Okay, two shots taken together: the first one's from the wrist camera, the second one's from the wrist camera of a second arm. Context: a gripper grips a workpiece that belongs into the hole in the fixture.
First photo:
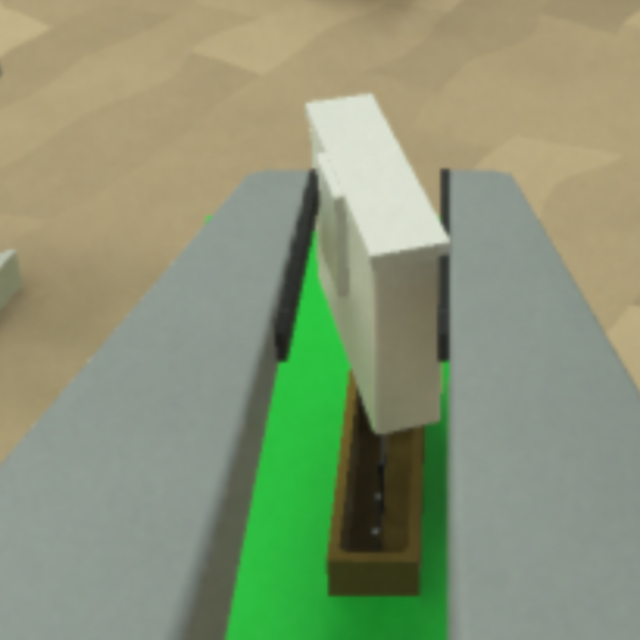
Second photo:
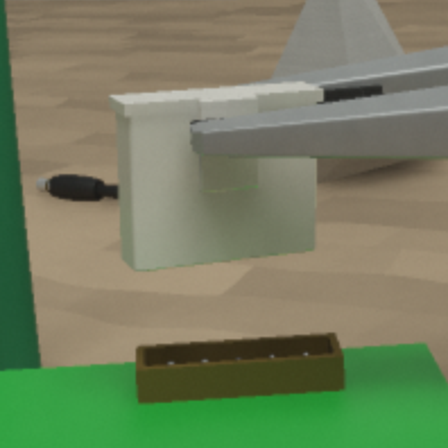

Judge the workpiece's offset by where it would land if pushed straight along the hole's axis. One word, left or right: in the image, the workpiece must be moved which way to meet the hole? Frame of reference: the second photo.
right

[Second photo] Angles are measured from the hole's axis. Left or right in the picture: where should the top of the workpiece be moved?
Left

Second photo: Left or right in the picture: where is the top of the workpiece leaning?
Right
